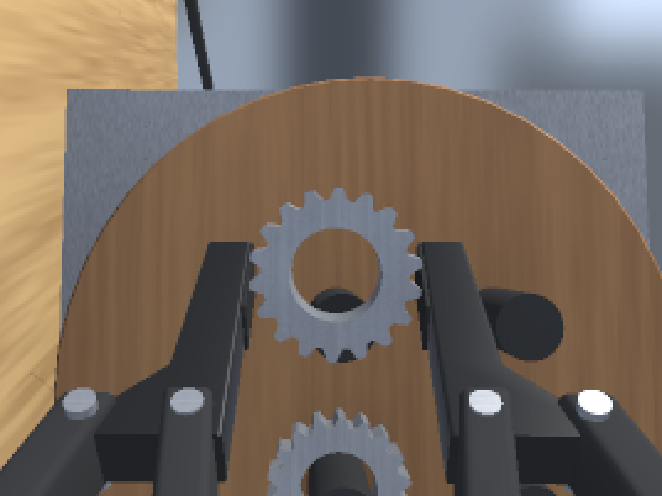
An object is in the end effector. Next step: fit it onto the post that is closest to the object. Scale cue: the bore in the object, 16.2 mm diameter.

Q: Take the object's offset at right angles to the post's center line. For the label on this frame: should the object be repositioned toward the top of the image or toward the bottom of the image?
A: Bottom

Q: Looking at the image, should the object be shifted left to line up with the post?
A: No

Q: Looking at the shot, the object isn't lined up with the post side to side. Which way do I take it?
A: Right

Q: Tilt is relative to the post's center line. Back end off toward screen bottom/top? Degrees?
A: Toward screen bottom, 4°

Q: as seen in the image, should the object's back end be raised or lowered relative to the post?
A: it should be raised.

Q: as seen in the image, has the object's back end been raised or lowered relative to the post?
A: it's been lowered.
